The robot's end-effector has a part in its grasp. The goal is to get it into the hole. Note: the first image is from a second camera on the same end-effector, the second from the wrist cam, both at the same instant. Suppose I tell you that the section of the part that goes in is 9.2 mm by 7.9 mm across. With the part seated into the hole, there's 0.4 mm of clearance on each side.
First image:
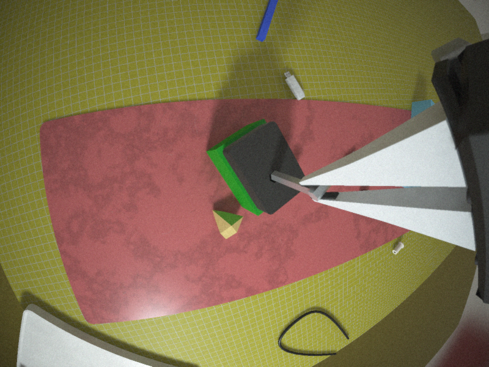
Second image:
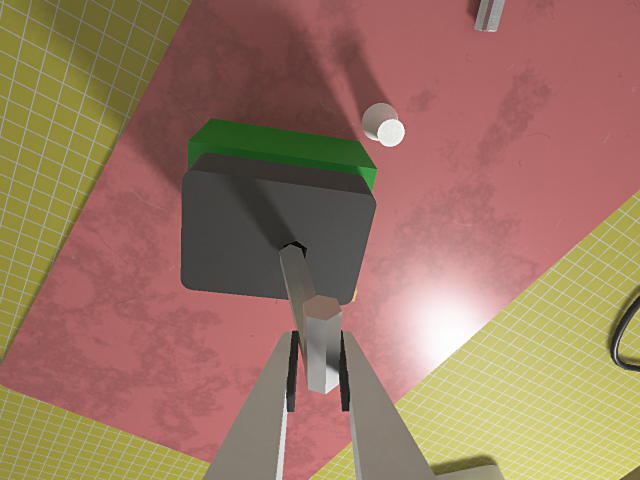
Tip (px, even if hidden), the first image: (275, 175)
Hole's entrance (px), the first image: (274, 177)
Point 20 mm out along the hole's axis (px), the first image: (286, 179)
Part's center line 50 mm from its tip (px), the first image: (313, 190)
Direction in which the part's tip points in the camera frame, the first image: [-0.41, -0.22, 0.89]
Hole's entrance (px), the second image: (294, 252)
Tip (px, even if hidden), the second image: (290, 254)
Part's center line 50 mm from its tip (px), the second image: (318, 355)
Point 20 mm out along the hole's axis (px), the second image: (294, 283)
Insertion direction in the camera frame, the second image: [-0.06, -0.46, 0.89]
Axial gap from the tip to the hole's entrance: 2 mm
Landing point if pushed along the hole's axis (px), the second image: (290, 251)
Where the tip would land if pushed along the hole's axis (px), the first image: (273, 175)

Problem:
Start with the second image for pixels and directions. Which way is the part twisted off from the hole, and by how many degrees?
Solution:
Counterclockwise, 10°

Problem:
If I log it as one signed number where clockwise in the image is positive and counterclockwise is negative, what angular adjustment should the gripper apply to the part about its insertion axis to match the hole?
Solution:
10°

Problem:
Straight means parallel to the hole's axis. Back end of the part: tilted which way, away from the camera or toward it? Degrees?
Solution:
Away from the camera, 2°

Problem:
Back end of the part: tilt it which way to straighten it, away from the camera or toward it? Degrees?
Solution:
Toward the camera, 2°

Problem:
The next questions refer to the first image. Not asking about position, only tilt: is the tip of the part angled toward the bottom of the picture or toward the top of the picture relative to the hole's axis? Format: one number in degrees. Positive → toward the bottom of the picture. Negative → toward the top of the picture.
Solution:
-7
